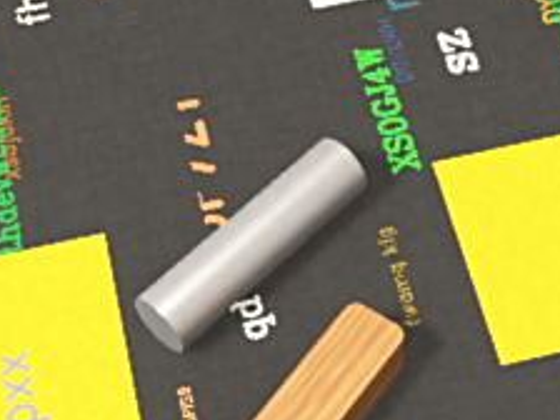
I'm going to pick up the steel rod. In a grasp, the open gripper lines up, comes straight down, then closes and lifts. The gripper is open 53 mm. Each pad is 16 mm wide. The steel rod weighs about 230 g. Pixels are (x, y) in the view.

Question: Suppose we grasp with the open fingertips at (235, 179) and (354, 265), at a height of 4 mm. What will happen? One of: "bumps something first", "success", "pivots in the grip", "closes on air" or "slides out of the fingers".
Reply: success
